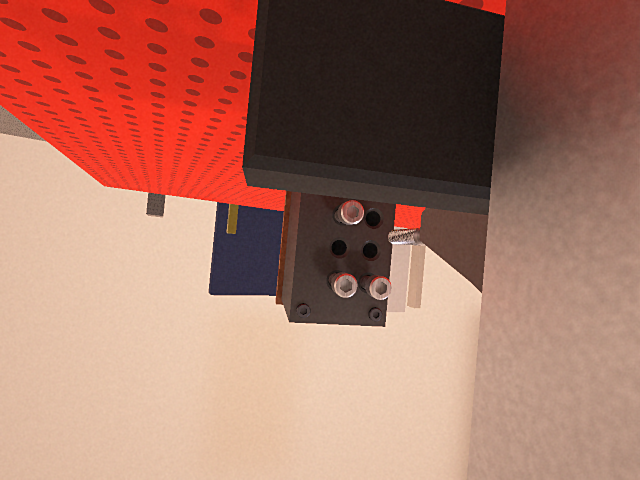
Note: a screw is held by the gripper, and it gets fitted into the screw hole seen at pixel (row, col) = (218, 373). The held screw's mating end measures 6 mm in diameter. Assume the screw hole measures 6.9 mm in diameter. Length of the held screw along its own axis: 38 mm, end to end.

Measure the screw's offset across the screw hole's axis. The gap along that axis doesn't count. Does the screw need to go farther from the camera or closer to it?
Closer to the camera, by 1 mm.
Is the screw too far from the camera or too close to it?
Too far from the camera, by 1 mm.
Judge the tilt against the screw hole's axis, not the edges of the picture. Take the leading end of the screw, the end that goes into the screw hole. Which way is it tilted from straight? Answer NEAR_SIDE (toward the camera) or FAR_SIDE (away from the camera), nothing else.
NEAR_SIDE
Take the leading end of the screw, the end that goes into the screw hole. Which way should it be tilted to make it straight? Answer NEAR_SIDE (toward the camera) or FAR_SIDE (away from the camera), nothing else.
FAR_SIDE
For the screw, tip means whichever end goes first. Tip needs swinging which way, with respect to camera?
Away from the camera.
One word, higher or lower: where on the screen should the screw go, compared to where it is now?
higher
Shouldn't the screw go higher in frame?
Yes
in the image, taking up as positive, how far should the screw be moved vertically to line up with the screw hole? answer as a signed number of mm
+9 mm
